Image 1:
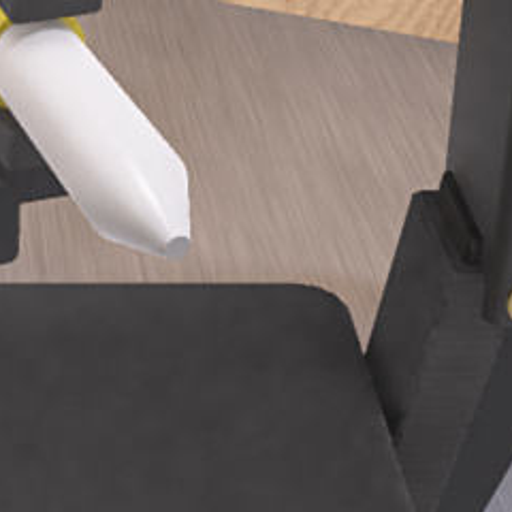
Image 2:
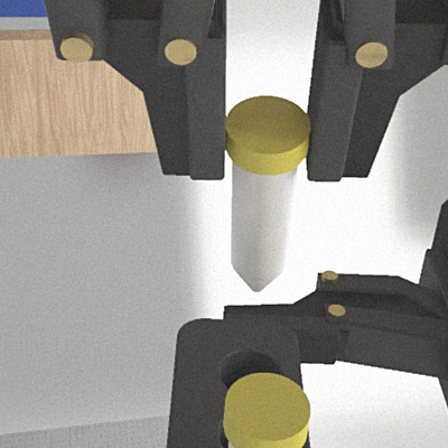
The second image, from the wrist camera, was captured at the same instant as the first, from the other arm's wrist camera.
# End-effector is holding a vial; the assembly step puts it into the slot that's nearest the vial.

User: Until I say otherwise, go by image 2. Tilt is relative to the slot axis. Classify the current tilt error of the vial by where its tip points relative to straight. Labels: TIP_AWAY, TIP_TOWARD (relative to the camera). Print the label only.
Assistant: TIP_AWAY
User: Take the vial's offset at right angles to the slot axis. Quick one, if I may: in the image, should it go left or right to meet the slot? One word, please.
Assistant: right
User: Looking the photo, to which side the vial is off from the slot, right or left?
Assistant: Left
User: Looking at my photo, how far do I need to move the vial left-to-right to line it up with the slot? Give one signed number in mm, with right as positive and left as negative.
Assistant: +1 mm
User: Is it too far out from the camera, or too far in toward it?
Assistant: Too far out from the camera, 5 mm.
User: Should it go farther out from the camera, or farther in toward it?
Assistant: Farther in toward the camera, 5 mm.
